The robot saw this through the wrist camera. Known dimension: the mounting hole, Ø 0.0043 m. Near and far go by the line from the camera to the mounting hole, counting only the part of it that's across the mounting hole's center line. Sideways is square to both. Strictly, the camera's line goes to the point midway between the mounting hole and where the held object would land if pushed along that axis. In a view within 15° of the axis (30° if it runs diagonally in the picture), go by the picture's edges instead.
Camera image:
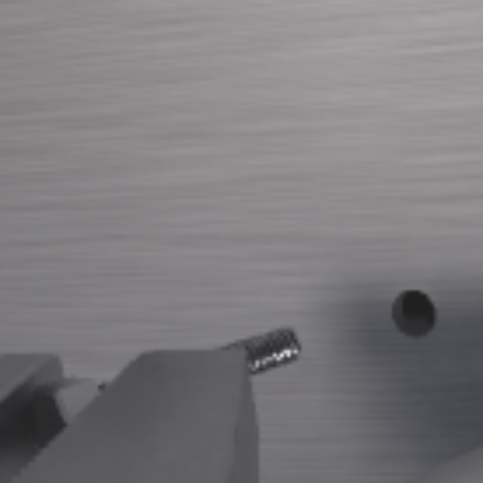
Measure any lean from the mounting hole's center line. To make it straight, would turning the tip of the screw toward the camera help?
No
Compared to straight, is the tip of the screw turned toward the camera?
Yes
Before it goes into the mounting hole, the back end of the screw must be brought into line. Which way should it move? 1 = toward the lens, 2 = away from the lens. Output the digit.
1
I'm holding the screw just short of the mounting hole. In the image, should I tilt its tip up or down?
Up
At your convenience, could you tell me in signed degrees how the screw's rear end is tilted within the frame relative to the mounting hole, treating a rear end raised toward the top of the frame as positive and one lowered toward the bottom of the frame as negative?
+8°
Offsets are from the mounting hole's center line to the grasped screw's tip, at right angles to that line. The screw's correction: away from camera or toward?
Toward the camera.
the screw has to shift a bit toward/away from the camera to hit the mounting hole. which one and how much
toward, 4.5 mm
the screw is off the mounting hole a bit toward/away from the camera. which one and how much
away, 4.5 mm
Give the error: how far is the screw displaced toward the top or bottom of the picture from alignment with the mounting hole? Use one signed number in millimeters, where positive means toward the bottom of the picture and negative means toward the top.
-2.6 mm
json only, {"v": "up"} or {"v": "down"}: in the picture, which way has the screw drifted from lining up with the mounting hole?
{"v": "up"}
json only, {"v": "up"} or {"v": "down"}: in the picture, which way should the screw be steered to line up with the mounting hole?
{"v": "down"}
